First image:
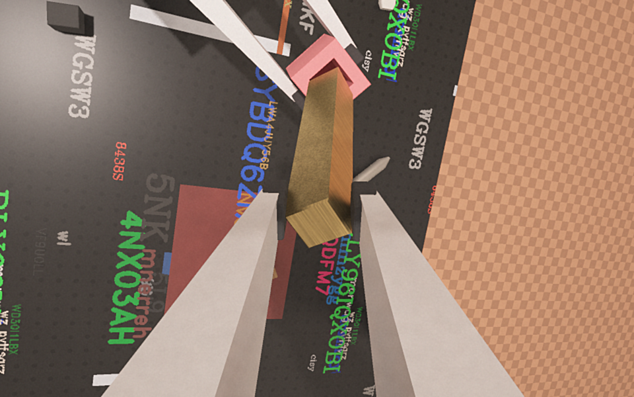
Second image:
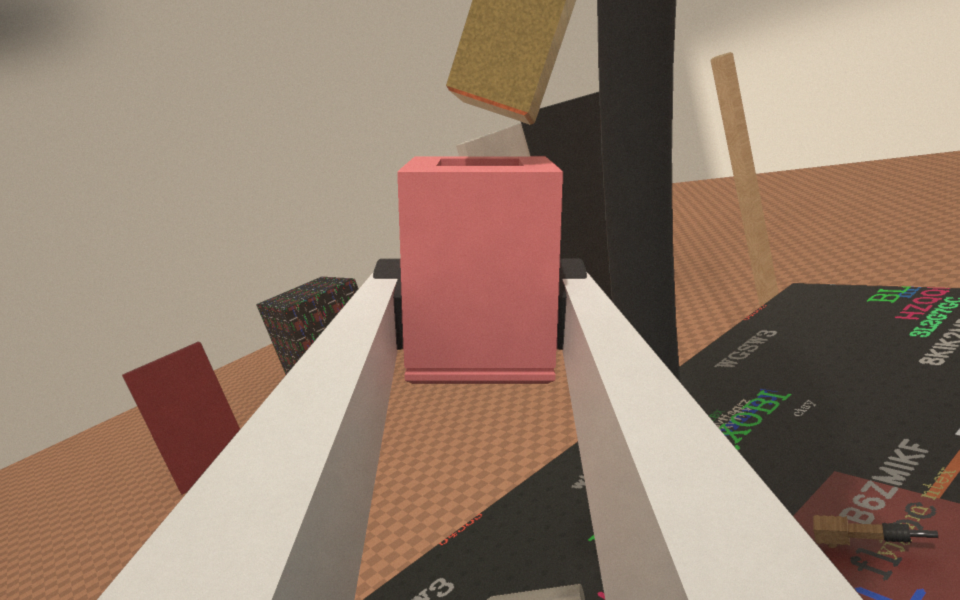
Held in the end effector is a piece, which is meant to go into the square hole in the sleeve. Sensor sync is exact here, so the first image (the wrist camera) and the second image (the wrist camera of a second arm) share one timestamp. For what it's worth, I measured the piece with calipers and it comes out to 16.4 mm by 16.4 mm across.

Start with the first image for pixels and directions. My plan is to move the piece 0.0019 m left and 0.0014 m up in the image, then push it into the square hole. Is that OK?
Not yet. That move goes the wrong way. Tilt the piece's tail end 11 degrees right and 16 degrees up in the image, pivoting on its leading end. Twist it 10 degrees counterclockwise, as seen from its tail end. Move the piece 0.0019 m right and 0.0014 m up in the image. Then slide it straight in.
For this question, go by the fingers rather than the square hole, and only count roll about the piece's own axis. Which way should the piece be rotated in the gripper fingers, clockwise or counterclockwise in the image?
Clockwise
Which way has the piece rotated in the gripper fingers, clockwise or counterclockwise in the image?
Counterclockwise
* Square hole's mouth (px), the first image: (331, 81)
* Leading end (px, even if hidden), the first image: (331, 87)
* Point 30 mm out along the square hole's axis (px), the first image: (341, 91)
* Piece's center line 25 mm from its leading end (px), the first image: (328, 111)
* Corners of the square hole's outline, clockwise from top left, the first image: (308, 79), (333, 57), (353, 83), (329, 104)
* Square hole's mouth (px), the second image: (480, 162)
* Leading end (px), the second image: (491, 108)
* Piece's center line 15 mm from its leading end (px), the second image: (516, 32)
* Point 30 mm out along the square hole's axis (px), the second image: (480, 2)
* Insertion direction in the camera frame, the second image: [0.00, 0.96, 0.29]
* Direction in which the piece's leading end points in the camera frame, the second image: [-0.32, 0.93, 0.19]
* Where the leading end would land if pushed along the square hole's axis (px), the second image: (491, 162)
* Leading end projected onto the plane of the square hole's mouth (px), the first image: (327, 84)
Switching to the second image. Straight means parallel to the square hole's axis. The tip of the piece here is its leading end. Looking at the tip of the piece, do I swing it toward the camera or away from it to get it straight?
Away
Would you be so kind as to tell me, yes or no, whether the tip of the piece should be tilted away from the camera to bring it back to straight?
Yes
